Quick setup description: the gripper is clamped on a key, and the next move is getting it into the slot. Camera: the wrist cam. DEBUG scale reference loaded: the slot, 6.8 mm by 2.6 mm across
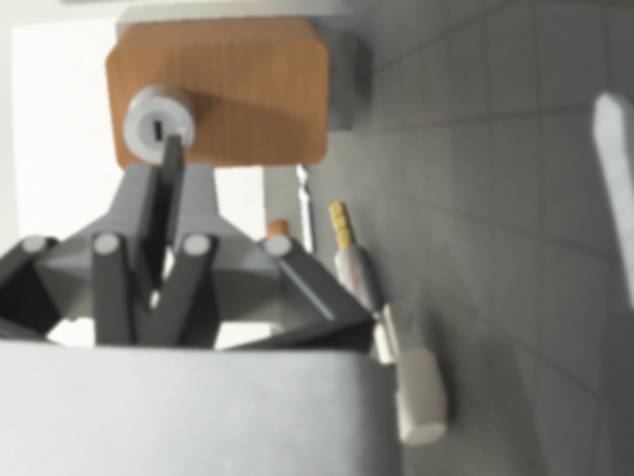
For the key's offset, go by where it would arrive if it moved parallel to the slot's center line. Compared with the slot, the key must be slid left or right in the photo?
Left

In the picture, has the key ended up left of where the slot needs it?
No

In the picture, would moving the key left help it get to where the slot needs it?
Yes
